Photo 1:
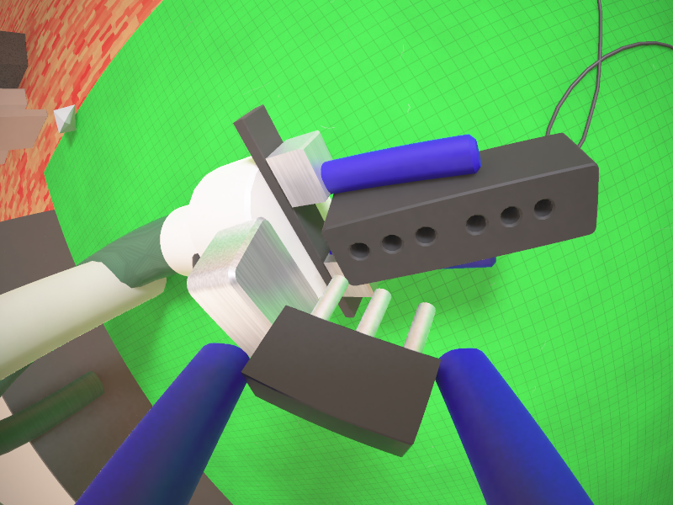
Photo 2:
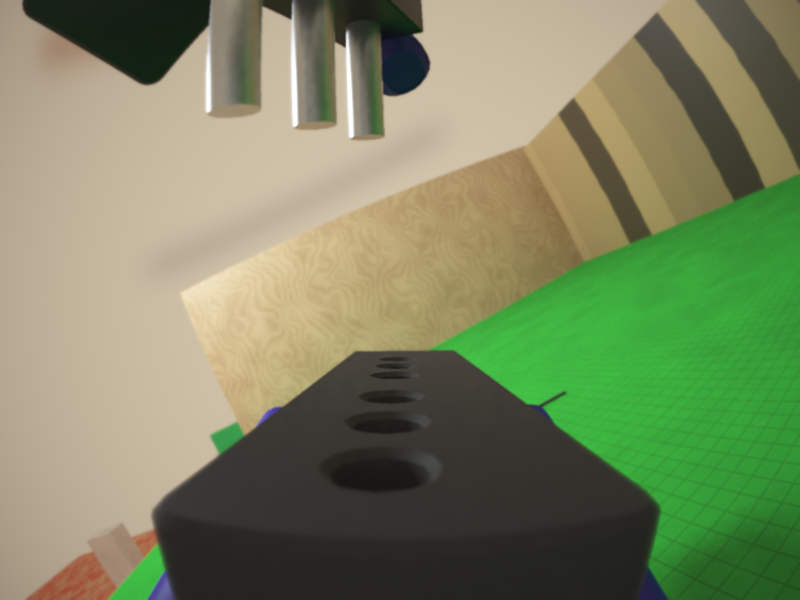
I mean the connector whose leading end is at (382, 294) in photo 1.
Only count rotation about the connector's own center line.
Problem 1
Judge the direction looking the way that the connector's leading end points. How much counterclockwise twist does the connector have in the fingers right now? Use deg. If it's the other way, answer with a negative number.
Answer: 1
